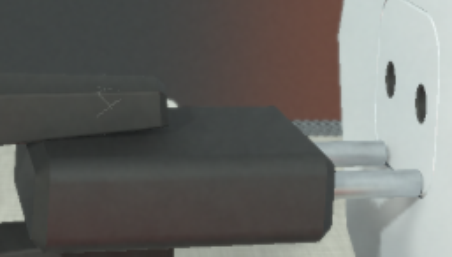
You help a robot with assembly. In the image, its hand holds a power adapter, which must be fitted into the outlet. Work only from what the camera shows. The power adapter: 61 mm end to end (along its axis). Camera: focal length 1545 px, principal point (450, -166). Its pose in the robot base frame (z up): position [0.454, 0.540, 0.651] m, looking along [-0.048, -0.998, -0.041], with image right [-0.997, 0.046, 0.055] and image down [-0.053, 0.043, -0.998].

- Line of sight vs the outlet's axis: 74°
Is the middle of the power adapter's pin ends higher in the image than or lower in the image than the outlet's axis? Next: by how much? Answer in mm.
Lower, 12.5 mm
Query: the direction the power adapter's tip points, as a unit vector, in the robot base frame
[-0.95, -0.30, -0.01]
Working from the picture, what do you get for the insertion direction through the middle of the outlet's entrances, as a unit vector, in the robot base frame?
[-0.97, -0.25, 0.00]
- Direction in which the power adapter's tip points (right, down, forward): [0.94, 0.05, 0.34]
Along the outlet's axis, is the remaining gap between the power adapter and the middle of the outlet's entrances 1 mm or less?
Yes
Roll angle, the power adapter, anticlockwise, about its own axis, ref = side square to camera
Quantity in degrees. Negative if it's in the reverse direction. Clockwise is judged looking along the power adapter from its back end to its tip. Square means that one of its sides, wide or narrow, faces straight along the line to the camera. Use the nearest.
-15
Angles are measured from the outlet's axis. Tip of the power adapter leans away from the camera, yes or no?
Yes
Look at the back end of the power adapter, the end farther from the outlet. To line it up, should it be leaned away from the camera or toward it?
Away
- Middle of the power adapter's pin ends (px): (401, 167)
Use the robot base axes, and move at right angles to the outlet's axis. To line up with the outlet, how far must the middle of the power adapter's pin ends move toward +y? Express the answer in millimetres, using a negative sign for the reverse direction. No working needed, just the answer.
-2.5
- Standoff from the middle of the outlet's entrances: 0.7 mm
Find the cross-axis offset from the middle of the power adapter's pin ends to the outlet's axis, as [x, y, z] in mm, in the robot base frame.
[0.7, -2.5, 12.2]
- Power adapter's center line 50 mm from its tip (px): (96, 175)
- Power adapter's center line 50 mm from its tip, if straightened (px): (94, 175)
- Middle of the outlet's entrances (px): (405, 91)
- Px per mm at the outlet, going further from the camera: 1.6
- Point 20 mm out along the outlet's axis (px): (287, 92)
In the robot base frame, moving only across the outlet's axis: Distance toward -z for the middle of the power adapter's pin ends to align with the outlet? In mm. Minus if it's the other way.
-12.2
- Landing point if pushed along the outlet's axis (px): (405, 167)
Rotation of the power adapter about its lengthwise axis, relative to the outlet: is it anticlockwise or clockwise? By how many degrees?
0°
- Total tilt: 3°
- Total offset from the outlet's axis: 12.5 mm
